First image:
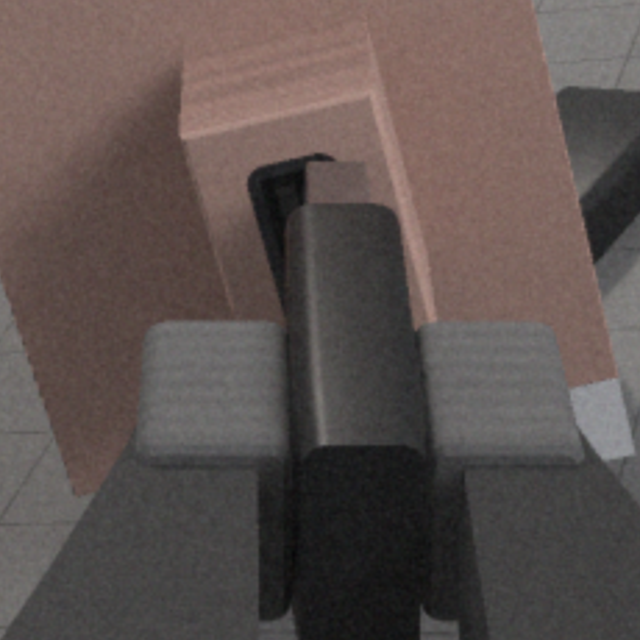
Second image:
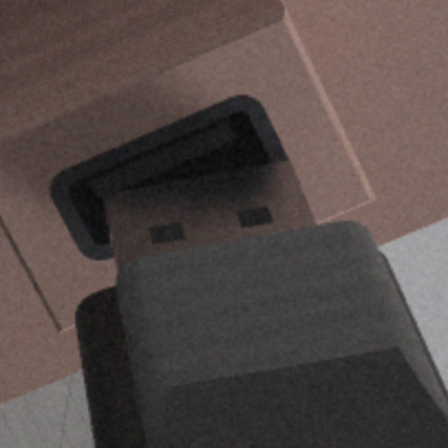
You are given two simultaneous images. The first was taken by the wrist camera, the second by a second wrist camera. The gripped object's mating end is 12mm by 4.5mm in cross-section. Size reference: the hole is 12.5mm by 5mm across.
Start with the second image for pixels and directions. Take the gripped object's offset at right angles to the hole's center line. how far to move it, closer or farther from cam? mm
closer, 1.7 mm
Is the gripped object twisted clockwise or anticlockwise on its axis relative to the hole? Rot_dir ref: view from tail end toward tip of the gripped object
Clockwise
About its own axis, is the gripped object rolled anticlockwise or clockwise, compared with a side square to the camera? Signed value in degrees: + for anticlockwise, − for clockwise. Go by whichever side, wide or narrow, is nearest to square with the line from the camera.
-5.4
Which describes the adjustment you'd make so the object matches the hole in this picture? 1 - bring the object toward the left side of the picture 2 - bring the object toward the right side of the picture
1
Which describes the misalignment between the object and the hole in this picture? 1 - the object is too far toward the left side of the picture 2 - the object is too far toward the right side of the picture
2
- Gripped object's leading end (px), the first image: (334, 233)
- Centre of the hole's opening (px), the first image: (312, 244)
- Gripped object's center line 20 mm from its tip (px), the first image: (345, 374)
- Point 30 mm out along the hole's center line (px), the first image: (323, 470)
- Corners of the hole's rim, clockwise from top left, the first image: (259, 179), (324, 164), (363, 307), (300, 321)
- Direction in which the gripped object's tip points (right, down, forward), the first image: [0.00, -0.39, 0.92]
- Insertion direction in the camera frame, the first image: [0.00, -0.39, 0.92]
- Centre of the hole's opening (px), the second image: (169, 178)
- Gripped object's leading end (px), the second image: (201, 206)
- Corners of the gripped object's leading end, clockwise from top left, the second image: (100, 192), (291, 157), (301, 220), (113, 254)
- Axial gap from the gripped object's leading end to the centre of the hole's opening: 1.2 mm
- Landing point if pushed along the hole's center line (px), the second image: (198, 196)
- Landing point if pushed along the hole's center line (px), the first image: (334, 225)
